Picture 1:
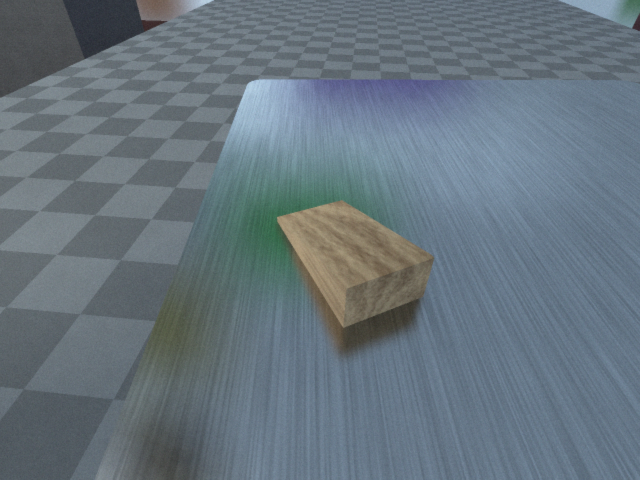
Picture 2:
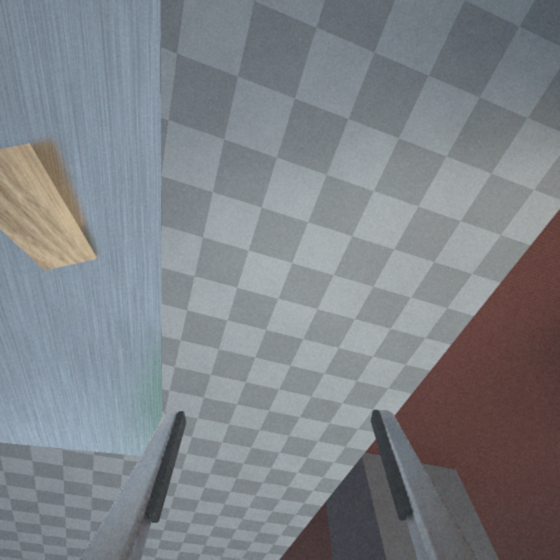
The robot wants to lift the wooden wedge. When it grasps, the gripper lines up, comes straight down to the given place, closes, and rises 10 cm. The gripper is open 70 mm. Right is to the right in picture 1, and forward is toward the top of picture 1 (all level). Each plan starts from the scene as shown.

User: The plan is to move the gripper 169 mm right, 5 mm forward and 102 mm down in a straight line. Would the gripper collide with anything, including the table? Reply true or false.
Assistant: false

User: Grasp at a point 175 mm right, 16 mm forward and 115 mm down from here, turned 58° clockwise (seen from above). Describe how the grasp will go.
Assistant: It slips out as the fingers close.

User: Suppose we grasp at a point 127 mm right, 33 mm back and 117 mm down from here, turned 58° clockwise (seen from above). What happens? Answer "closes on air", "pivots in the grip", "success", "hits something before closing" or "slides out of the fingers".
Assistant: closes on air

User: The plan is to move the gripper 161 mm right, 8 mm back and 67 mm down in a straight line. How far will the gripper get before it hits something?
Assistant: All the way

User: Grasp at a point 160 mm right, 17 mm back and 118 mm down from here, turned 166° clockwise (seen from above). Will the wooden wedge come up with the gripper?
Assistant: Yes.

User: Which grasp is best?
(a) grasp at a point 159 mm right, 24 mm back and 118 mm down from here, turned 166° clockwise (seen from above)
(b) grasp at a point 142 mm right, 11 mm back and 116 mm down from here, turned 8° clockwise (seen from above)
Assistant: (a)

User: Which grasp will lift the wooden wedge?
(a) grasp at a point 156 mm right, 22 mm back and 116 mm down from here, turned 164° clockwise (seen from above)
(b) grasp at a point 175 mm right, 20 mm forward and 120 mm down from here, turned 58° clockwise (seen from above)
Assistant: (a)

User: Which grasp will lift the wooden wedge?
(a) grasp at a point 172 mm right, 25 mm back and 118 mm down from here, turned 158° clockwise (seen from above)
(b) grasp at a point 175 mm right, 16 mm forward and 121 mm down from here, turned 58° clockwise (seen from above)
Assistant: (a)

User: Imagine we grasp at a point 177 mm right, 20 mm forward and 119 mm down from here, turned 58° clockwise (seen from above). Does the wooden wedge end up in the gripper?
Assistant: No.
